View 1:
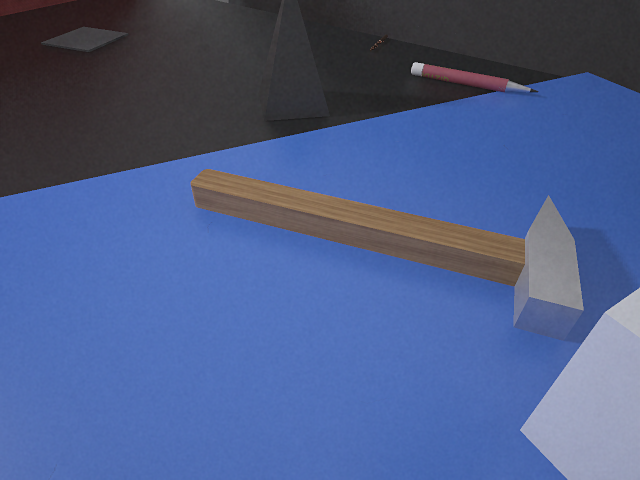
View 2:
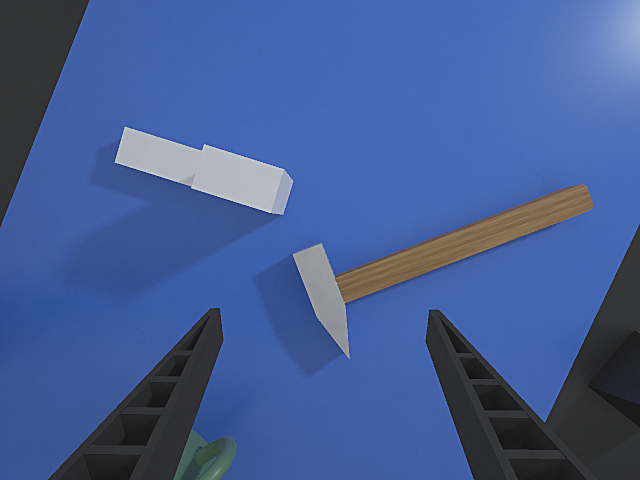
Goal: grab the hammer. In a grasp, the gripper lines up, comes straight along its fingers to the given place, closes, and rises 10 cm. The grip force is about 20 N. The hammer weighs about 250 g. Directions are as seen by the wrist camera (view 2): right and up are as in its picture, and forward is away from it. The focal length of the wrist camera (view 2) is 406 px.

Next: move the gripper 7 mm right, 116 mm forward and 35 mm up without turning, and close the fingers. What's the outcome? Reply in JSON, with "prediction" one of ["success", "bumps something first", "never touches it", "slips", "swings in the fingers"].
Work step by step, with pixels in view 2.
Open fingertips: (275, 233) and (390, 234)
Their height above the table: 30 mm
Way in: clear.
Between the pads: nothing. They close 21 mm to the side of it.
Answer: {"prediction": "never touches it"}

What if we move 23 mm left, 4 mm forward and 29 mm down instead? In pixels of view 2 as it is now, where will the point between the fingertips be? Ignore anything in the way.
(262, 401)

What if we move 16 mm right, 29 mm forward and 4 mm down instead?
(359, 321)
